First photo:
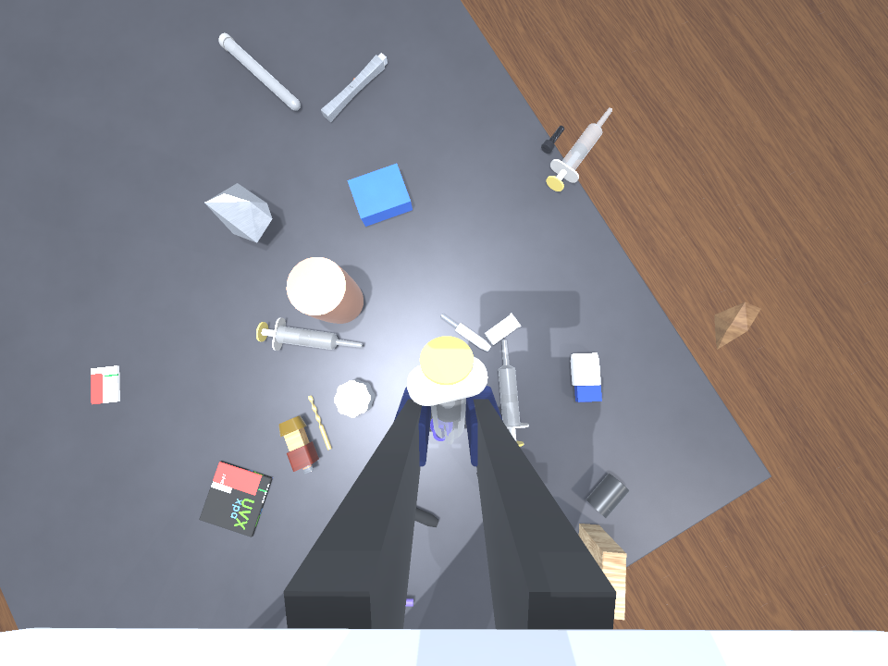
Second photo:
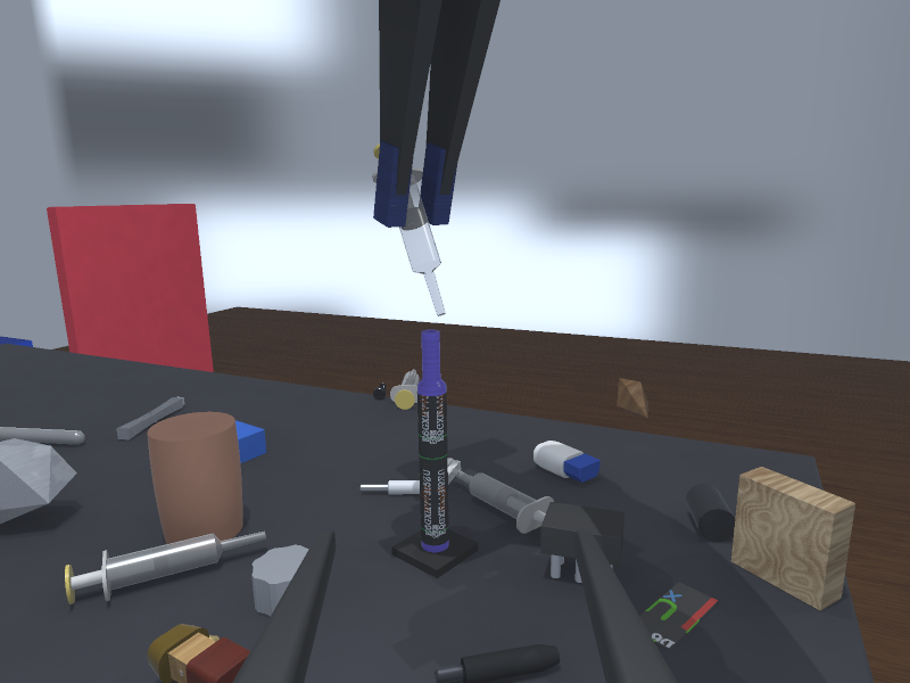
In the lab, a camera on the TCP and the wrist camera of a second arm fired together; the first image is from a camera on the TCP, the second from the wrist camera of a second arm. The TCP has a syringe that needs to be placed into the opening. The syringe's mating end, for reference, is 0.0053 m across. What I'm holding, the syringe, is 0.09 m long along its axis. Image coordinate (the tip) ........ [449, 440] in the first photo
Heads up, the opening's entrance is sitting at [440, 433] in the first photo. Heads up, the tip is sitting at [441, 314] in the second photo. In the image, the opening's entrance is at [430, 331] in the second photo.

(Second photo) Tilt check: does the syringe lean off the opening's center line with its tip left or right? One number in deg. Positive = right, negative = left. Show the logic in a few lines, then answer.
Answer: Tip at [441, 314]
50 mm back along its center line: [412, 219]
If it were straight, that would be at [439, 208]
The difference has a component of 28.1 px left
At about 2.09 px/mm, that's 28.1 / 2.09 = 13.4 mm
Its rear end leans asin(13.4 / 50) = 16° that way, so its tip points right
Answer: +16
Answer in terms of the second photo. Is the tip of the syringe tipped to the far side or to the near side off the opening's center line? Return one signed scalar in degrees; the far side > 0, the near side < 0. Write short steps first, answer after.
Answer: If it were straight, the syringe would be seen about 79° from end-on
It's seen about 102° from end-on
Its rear end leans 102 - 79 = 23° to the far side, so its tip points to the near side
Answer: -23
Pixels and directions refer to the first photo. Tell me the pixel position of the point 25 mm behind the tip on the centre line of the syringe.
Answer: [449, 424]
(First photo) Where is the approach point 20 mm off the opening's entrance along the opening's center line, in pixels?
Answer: [439, 440]
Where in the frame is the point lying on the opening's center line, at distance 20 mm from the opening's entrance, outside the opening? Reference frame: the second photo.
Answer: [429, 290]
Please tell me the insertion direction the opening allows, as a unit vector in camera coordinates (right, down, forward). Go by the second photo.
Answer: [0.01, 0.97, 0.23]
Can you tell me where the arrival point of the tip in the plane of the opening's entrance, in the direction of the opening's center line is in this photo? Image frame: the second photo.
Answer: [441, 331]
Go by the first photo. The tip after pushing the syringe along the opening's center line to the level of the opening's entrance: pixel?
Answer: [449, 437]
